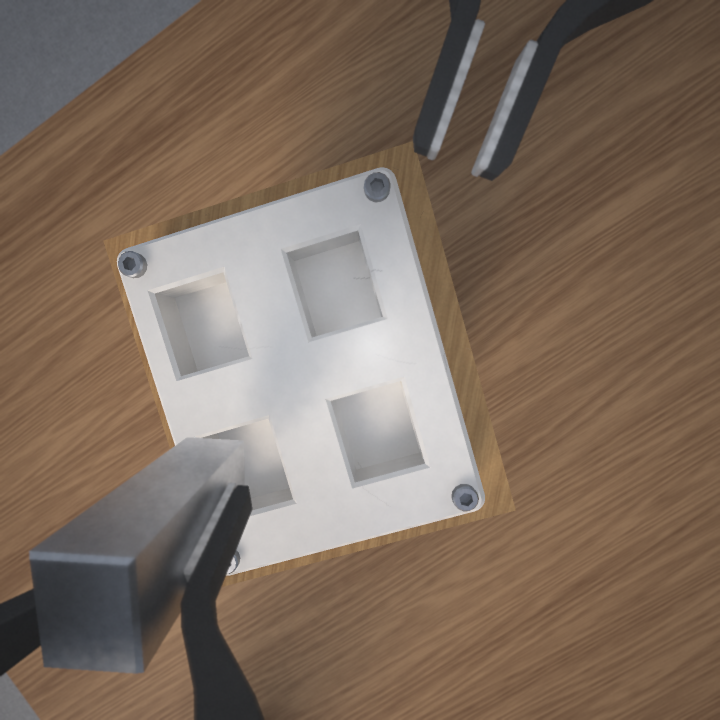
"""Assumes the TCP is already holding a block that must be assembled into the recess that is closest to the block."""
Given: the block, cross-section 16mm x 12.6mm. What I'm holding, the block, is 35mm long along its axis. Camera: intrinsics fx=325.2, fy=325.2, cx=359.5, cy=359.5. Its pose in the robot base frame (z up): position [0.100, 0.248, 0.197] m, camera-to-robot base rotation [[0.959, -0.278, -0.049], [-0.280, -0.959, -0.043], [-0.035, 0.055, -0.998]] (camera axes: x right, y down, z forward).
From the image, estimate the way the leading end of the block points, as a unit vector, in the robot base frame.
[0.02, 0.11, -0.99]

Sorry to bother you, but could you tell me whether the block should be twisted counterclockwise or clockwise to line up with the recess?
Counterclockwise

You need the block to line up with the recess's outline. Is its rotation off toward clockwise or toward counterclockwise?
It's off toward clockwise.

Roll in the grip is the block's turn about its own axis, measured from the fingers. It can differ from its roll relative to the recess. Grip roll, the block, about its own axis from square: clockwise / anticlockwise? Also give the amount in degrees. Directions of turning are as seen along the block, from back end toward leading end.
0°

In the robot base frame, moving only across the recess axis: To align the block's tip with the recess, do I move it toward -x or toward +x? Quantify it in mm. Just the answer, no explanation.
-x, 0.3 mm

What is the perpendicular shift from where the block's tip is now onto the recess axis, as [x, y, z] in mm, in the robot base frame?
[-0.3, -4.9, 0.0]

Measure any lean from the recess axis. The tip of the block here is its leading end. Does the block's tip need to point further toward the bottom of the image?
Yes

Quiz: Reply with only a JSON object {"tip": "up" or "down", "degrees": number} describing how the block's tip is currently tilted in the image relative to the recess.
{"tip": "up", "degrees": 6}

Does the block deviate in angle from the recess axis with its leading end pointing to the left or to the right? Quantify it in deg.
left, 1°

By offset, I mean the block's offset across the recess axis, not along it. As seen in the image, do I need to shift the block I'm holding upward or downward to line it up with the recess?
downward

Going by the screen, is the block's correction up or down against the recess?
The correction is down on the screen.

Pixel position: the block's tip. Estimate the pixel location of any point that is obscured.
(217, 471)

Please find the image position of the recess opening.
(245, 470)

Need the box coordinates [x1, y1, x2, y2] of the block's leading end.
[190, 438, 243, 503]

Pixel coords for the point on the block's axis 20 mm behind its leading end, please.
(161, 533)

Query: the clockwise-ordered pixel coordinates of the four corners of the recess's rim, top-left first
(198, 439), (267, 419), (292, 501), (224, 519)

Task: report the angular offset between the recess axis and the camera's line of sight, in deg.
30°

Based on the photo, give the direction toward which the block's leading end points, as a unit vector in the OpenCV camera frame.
[0.02, -0.16, 0.99]

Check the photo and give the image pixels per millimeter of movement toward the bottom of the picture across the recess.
3.7

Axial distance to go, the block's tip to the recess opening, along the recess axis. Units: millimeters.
13.1 mm

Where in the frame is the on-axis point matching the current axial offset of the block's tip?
(222, 493)
